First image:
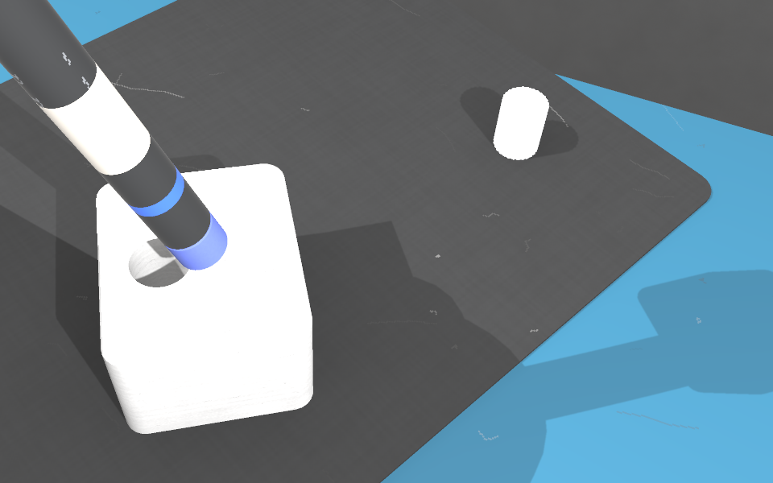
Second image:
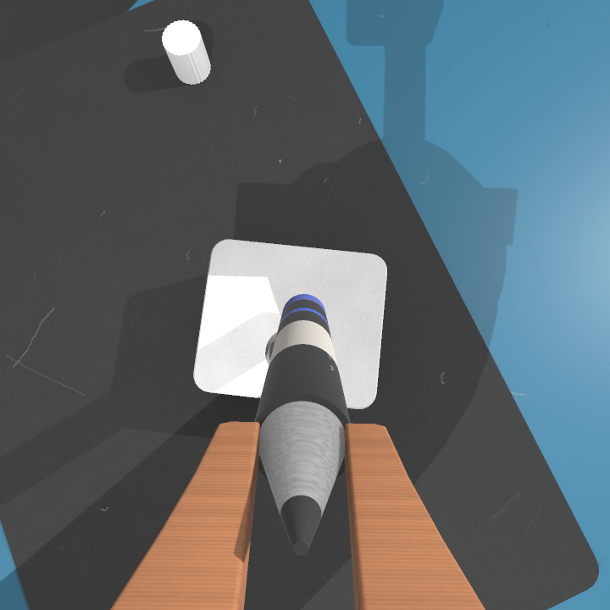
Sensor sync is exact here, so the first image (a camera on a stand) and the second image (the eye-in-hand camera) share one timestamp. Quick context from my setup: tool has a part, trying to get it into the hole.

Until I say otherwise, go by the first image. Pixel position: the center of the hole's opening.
(159, 262)

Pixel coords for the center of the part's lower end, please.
(203, 248)

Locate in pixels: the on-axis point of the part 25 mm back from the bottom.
(167, 204)

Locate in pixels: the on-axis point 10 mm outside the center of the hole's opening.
(155, 242)

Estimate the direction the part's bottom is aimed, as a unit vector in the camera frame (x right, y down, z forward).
[0.25, 0.50, 0.83]

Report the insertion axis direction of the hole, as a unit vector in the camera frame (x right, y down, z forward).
[-0.05, 0.61, 0.79]

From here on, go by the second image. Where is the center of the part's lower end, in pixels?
(304, 314)

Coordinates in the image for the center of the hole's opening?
(289, 352)

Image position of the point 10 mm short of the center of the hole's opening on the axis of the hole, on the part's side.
(288, 350)

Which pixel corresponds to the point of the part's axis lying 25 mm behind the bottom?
(303, 328)

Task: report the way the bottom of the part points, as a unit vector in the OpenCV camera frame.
[0.00, -0.16, 0.99]

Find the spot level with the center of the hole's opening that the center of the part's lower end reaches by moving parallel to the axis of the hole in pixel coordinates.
(304, 318)

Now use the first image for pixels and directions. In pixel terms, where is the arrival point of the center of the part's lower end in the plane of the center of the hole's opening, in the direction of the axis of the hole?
(206, 266)

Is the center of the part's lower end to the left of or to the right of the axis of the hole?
right

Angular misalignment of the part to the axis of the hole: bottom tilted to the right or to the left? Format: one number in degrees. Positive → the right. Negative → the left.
18

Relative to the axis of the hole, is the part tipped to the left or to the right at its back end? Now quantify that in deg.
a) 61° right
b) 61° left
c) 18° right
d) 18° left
d

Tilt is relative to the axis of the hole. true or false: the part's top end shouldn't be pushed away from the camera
false

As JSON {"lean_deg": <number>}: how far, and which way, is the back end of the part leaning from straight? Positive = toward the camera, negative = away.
{"lean_deg": 2}

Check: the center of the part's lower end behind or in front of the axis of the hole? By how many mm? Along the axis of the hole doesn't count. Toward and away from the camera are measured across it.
in front, 5 mm

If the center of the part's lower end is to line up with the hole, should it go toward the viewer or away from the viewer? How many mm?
away, 5 mm

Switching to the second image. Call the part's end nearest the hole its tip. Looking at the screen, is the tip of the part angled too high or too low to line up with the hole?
Too high
